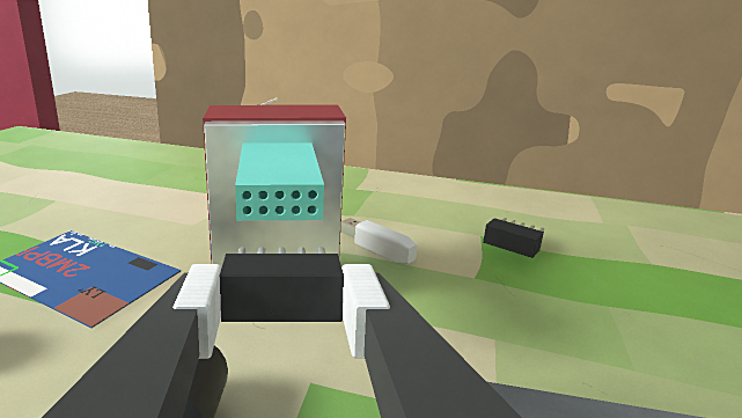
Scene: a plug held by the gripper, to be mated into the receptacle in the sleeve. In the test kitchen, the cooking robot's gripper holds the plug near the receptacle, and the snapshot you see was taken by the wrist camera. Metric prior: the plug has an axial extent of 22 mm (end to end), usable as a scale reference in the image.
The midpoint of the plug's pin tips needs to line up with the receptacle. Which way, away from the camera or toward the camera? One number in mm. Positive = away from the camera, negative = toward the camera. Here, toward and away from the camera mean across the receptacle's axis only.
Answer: -3.8

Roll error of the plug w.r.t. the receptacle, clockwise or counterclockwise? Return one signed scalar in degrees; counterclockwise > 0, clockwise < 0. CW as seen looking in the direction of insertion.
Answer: 0

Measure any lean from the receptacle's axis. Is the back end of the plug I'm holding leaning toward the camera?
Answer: Yes.

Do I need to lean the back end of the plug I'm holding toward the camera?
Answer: No.
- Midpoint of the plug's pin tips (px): (281, 259)
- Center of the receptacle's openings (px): (279, 202)
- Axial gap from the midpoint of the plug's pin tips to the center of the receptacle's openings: 28.9 mm
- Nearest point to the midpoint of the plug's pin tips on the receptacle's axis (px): (282, 246)
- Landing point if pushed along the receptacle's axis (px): (279, 214)
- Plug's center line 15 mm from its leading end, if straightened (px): (283, 291)
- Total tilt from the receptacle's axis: 7 degrees
